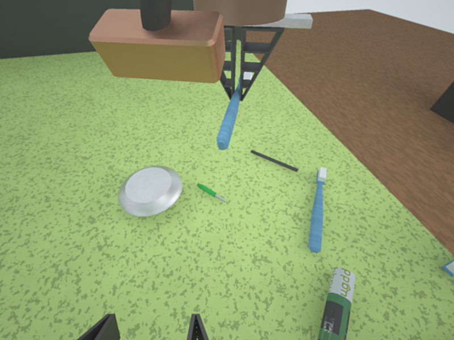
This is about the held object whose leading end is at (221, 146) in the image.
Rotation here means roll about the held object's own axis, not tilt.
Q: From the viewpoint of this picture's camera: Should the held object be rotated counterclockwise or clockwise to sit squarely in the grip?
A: clockwise
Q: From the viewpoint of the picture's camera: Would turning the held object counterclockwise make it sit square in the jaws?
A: no
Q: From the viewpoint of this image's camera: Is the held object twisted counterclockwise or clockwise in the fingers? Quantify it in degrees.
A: counterclockwise, 7°
